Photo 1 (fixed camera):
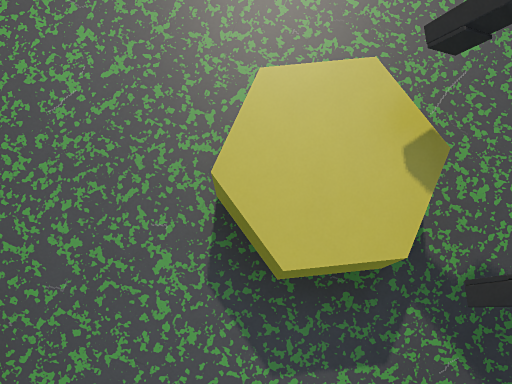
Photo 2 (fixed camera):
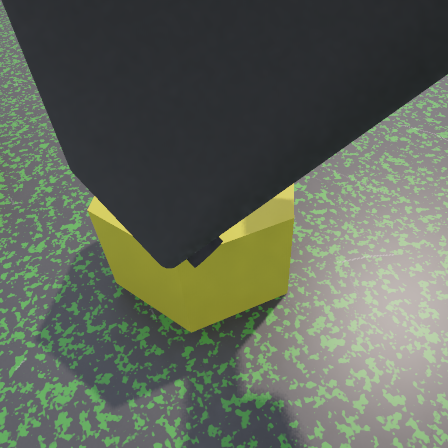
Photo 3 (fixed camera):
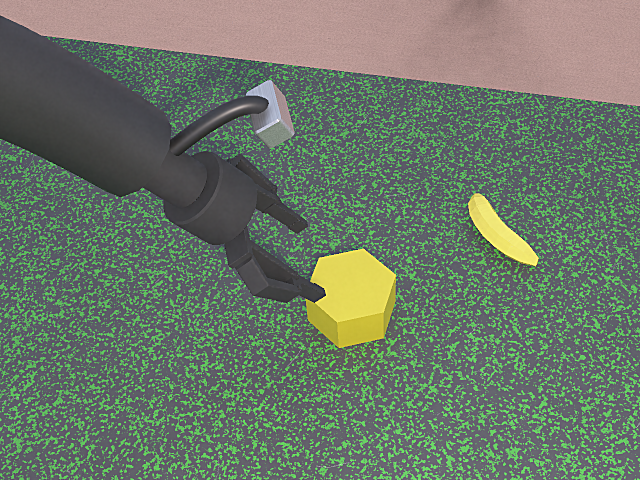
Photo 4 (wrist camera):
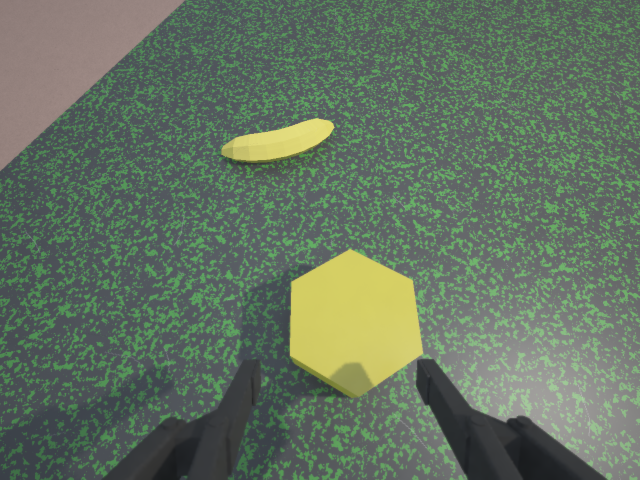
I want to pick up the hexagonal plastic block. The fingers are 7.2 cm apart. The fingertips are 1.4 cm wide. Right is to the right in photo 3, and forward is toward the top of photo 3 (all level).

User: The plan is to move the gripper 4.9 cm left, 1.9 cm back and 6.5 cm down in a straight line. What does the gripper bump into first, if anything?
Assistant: Nothing
